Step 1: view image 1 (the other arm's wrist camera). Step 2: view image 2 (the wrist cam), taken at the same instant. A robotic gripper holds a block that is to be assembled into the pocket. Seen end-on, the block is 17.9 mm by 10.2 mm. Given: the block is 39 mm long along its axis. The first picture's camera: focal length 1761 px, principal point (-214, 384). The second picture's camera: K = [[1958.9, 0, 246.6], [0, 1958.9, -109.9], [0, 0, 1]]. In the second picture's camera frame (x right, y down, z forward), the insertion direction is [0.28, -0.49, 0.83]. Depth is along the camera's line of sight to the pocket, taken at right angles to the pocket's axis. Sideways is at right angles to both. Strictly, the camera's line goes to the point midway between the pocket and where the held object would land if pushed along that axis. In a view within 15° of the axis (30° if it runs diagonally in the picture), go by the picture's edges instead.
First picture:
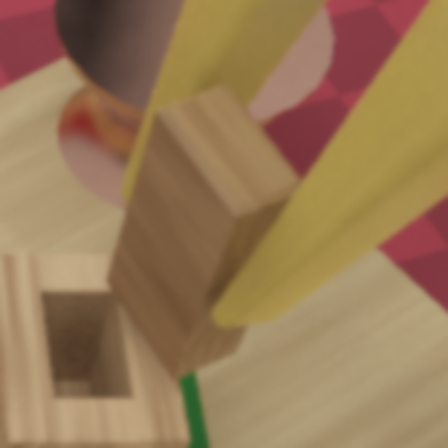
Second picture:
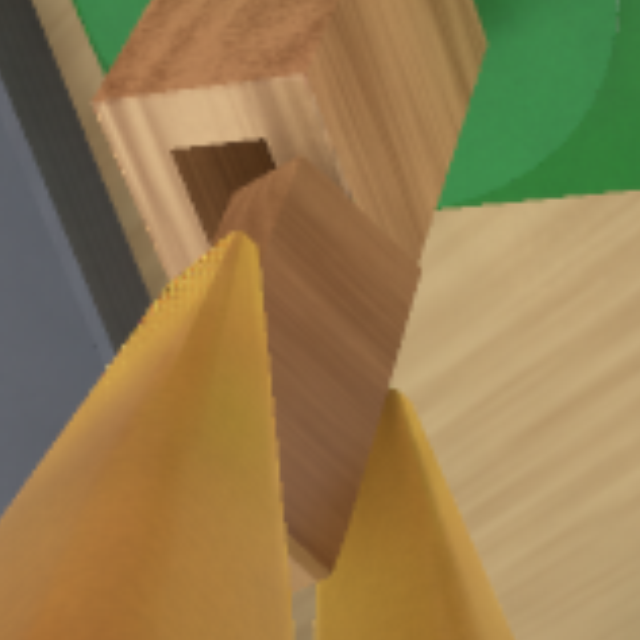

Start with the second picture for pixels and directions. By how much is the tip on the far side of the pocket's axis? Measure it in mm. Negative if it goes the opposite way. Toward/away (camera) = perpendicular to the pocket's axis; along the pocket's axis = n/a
-7.1
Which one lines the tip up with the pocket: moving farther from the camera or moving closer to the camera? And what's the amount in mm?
farther, 7.1 mm
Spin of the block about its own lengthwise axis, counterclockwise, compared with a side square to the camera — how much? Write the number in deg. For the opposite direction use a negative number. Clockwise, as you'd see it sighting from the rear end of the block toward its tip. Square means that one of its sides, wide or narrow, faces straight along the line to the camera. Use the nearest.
-32
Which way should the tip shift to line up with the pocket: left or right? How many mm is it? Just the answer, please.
left, 8.4 mm
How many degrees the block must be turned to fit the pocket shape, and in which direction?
24° clockwise
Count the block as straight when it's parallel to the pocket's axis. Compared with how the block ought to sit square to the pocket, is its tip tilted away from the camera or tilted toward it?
Toward it
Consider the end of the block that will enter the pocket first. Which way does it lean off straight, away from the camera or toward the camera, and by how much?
Toward the camera, 4°
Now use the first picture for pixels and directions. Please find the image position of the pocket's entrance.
(85, 343)
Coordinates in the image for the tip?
(168, 320)
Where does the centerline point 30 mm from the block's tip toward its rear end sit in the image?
(215, 190)
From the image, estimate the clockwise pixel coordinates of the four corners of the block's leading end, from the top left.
(112, 287), (164, 266), (226, 353), (173, 376)
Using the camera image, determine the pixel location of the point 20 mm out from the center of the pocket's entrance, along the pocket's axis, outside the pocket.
(111, 254)
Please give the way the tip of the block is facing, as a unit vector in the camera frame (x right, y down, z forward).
[-0.01, 0.51, 0.86]
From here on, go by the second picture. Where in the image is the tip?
(329, 225)
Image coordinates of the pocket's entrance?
(245, 215)
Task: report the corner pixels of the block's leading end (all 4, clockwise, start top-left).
(247, 189), (304, 156), (412, 261), (353, 291)
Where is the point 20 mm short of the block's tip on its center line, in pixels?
(278, 371)
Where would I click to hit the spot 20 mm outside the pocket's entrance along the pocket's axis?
(188, 343)
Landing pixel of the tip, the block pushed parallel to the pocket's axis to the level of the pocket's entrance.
(339, 199)
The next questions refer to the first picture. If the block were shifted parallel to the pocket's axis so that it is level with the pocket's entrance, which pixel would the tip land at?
(162, 338)
